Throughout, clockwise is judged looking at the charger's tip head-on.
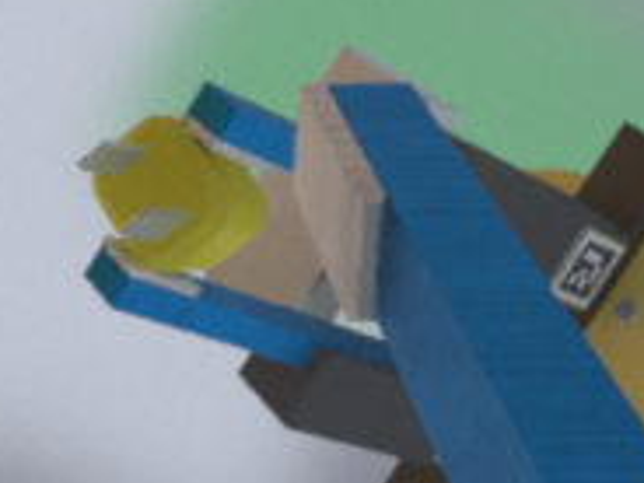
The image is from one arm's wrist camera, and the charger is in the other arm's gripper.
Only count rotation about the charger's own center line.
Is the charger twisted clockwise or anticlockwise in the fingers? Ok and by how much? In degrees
Clockwise, 19 deg
